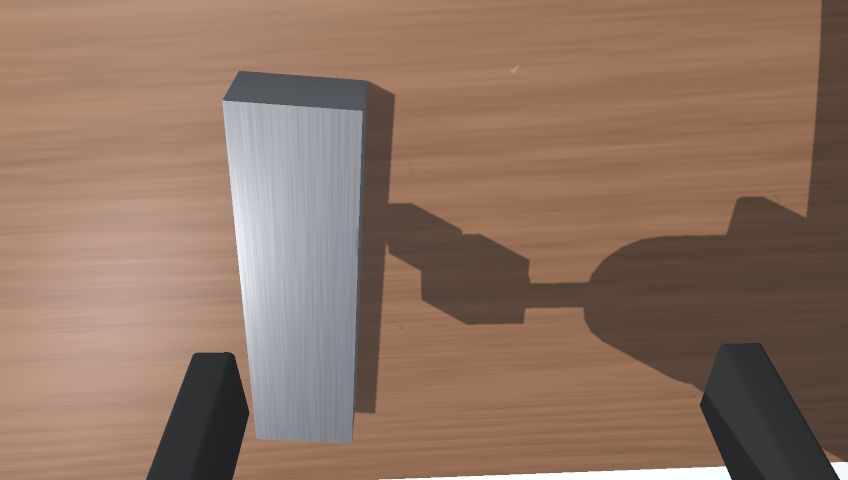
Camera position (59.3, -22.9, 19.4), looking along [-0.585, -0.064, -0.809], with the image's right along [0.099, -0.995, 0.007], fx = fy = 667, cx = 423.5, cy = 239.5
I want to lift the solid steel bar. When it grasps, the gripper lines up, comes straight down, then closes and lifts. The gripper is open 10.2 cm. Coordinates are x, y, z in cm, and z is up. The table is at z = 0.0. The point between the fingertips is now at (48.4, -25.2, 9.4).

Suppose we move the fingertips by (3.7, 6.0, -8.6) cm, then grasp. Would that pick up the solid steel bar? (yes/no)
no
